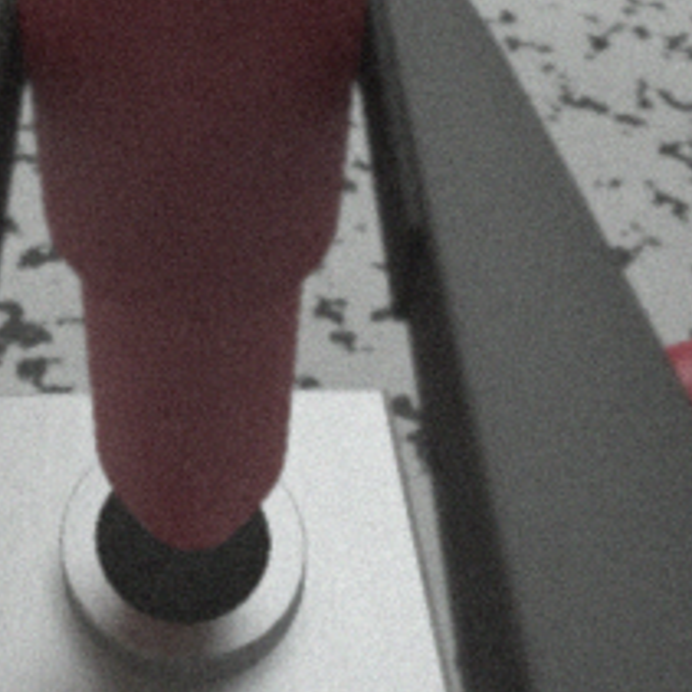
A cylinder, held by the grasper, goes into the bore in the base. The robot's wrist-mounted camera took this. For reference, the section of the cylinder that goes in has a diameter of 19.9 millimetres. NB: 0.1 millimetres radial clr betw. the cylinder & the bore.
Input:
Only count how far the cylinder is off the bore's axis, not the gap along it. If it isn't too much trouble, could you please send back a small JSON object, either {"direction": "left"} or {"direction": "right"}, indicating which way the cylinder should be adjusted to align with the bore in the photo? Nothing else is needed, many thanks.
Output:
{"direction": "left"}
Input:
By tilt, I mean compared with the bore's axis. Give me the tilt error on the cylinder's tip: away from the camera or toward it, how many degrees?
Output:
Away from the camera, 5°
